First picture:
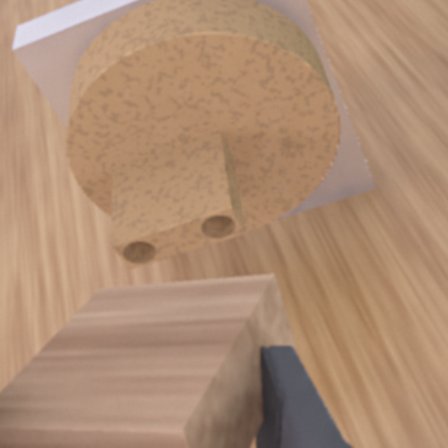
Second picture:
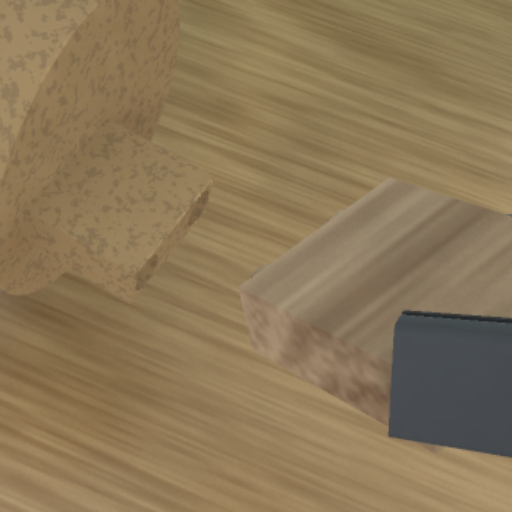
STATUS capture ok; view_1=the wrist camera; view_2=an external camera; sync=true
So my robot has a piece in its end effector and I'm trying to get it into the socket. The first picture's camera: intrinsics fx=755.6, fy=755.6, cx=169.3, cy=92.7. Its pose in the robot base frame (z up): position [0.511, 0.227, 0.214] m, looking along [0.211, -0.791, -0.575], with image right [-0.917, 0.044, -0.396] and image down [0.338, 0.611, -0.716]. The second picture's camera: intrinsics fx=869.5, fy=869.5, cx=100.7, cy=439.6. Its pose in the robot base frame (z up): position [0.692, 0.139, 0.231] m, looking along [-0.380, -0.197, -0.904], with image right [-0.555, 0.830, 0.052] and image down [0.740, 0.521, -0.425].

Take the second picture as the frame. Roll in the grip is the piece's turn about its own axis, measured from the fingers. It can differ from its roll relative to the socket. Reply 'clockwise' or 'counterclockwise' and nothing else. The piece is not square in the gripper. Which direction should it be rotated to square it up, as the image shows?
clockwise
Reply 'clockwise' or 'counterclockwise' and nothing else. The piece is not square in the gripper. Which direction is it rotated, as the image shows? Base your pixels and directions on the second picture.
counterclockwise
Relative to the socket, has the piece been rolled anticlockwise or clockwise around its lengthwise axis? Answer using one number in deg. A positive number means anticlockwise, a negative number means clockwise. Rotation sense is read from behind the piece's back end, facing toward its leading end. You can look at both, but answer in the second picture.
0
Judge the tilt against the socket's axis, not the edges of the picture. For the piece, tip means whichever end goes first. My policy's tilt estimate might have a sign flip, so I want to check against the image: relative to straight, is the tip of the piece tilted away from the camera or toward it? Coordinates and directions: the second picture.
The tip is tilted away from the camera.
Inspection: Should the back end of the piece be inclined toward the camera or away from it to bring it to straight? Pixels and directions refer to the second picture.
The back end should be inclined 33° away from the camera.
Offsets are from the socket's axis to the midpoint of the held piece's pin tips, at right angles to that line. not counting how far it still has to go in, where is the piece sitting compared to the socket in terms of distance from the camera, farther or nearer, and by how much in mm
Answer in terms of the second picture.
nearer, 0.8 mm
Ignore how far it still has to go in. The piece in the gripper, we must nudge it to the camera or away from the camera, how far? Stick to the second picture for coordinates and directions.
Away from the camera, 0.8 mm.
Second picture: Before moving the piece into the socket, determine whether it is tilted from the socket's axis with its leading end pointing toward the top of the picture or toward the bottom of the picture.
Down
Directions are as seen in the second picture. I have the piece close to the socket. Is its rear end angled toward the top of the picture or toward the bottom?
Top
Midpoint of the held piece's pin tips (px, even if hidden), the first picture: [204, 300]
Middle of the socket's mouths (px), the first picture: [178, 240]
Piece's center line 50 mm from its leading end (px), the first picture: [102, 443]
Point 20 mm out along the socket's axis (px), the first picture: [182, 299]
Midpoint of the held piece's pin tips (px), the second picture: [298, 254]
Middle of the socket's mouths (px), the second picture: [173, 240]
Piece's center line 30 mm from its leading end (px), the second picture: [402, 299]
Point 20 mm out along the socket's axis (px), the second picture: [244, 280]
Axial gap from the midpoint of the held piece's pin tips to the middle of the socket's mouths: 28.1 mm
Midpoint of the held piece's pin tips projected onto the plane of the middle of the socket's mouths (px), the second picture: [195, 197]
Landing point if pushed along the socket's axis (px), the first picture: [195, 214]
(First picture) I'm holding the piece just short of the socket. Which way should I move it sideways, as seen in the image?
Left.
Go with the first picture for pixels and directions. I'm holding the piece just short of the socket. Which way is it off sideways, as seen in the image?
Right.
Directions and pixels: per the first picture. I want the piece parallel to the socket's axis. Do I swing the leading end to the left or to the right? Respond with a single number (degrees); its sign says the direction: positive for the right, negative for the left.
-25
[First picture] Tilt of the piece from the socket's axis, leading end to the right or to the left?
Right
